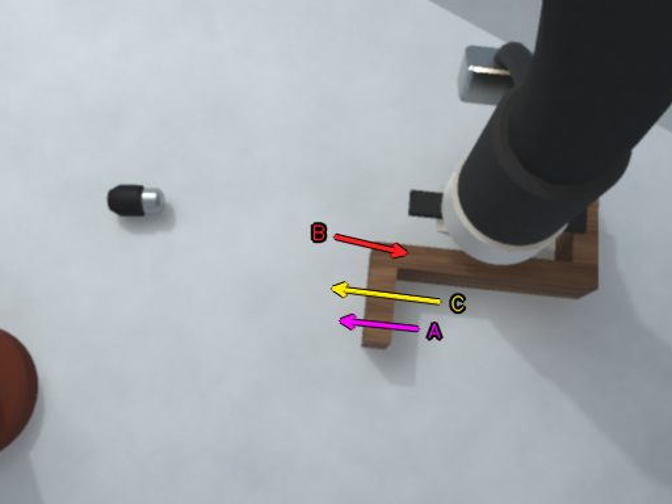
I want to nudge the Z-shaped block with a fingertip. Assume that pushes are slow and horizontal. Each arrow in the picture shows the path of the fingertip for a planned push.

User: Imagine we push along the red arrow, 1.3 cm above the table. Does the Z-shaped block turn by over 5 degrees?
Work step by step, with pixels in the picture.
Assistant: The push goes from (335, 237) to (404, 252).
In the picture, it goes mostly right.
The center of mass is at (478, 271).
The push's line passes through the center of mass.
Pushing right, through the center of mass, slides it with almost no turn.
Answer: No.
